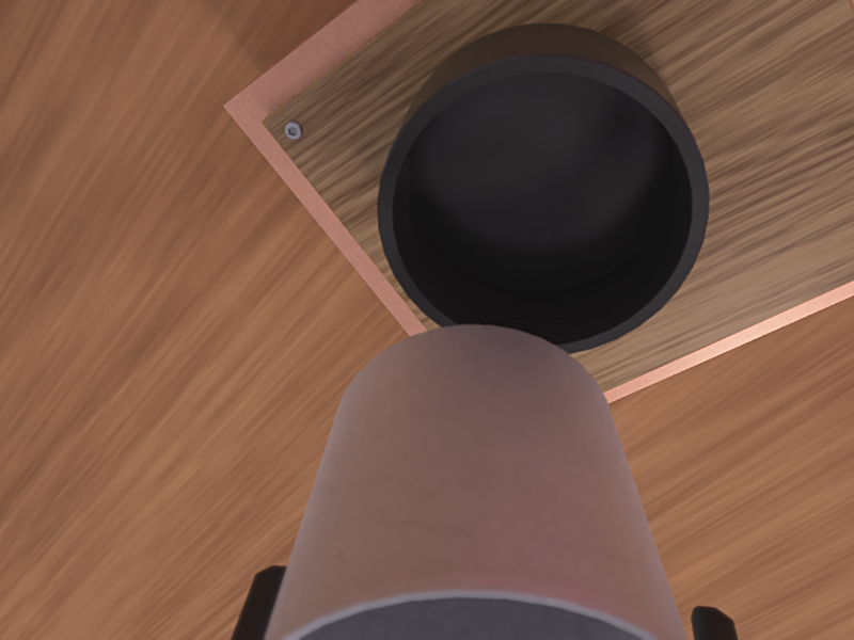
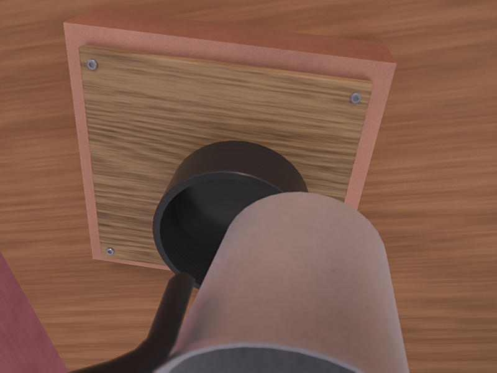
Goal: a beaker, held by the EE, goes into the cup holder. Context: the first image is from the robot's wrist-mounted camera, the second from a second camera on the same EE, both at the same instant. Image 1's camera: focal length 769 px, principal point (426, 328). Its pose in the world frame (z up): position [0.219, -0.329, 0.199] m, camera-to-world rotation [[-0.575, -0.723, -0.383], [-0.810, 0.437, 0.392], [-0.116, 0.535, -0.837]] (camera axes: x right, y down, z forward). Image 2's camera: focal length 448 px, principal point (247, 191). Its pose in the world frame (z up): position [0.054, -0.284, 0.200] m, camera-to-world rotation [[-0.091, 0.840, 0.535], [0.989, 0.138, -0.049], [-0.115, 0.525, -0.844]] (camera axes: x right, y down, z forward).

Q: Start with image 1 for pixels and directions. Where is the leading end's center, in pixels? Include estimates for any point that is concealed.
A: (472, 444)
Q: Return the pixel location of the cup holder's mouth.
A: (538, 223)
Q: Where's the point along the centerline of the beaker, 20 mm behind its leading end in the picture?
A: (473, 524)
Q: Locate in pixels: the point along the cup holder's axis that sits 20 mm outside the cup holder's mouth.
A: (539, 272)
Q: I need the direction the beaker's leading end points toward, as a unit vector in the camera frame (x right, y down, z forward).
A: [0.05, -0.51, 0.86]
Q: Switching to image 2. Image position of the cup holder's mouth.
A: (230, 241)
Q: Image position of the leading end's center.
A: (302, 262)
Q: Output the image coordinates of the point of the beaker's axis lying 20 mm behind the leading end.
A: (295, 308)
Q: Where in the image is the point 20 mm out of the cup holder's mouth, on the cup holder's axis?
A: (221, 275)
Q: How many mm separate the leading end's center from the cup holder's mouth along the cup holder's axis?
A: 29.6 mm
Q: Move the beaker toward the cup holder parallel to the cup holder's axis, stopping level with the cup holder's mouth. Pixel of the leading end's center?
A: (303, 209)
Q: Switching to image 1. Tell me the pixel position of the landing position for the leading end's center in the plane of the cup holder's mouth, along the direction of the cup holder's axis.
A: (481, 353)
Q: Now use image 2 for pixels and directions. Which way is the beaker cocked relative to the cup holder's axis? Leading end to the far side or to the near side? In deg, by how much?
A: 1° to the far side
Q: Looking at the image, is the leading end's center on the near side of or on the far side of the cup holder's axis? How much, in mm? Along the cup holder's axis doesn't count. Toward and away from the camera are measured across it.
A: 19.7 mm to the near side
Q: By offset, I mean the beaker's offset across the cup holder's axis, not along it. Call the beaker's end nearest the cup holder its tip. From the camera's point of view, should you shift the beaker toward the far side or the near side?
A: The far side
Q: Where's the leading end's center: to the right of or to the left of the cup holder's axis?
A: right
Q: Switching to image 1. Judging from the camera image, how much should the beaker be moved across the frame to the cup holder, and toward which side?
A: 10.0 mm toward the right
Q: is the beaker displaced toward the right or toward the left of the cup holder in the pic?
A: toward the left
